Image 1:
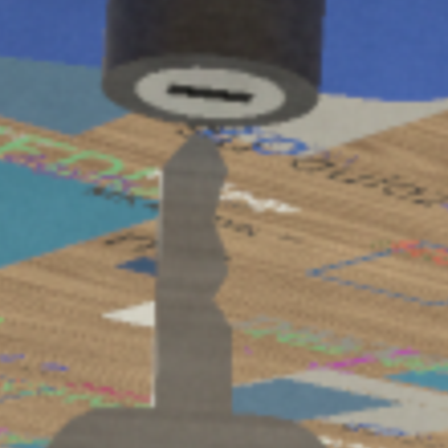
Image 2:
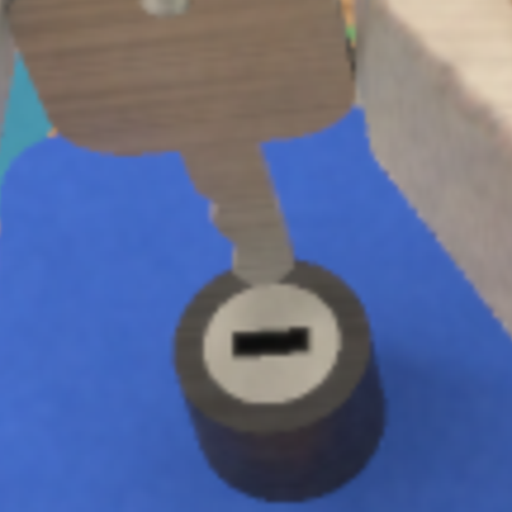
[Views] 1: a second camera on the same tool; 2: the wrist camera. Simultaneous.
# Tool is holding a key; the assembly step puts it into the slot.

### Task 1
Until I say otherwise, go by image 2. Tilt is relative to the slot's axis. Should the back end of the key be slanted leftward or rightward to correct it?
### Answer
It should be slanted rightward.

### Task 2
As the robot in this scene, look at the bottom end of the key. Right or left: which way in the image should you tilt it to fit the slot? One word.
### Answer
left

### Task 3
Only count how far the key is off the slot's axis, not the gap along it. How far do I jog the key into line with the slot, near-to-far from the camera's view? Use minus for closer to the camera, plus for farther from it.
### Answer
-6 mm

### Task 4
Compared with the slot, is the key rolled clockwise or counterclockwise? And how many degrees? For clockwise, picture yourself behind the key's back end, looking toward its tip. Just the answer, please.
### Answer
0°

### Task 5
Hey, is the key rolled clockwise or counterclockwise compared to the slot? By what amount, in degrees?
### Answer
0°

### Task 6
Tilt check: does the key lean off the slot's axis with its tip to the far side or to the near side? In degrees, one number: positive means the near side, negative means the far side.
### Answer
-1

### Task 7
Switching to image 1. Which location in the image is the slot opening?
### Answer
x=209, y=93

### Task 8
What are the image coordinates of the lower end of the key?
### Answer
x=200, y=139

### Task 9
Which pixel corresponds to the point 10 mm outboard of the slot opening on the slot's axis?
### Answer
x=202, y=207

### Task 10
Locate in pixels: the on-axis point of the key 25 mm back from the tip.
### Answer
x=191, y=421

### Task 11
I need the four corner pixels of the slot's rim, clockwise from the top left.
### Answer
x=169, y=83, x=255, y=93, x=249, y=103, x=164, y=93

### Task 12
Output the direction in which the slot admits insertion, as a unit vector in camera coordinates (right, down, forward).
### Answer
[0.07, -0.99, 0.15]

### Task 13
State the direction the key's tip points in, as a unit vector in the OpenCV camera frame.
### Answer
[0.03, -0.99, 0.17]

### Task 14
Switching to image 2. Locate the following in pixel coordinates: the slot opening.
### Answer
x=271, y=343

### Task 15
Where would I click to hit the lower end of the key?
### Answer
x=263, y=276

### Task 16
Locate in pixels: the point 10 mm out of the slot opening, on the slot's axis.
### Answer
x=255, y=286

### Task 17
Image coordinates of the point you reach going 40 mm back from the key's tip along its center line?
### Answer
x=179, y=24

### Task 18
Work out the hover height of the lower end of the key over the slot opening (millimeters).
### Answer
2 mm

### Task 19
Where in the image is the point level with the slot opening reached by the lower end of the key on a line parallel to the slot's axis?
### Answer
x=267, y=289

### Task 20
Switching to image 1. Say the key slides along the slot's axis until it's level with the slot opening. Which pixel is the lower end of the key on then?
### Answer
x=201, y=114
